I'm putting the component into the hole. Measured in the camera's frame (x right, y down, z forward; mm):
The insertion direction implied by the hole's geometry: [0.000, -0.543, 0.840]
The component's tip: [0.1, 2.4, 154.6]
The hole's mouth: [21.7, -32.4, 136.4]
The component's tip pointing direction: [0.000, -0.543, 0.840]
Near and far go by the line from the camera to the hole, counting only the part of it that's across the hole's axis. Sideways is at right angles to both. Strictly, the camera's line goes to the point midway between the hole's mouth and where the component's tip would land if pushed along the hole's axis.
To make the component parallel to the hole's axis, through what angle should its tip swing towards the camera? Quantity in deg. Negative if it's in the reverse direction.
0.0
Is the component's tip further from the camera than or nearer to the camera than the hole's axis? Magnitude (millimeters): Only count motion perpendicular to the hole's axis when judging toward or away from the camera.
35.0 mm further
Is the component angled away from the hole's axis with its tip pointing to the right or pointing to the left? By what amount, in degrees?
0.0°
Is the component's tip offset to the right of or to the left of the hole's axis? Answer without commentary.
Left
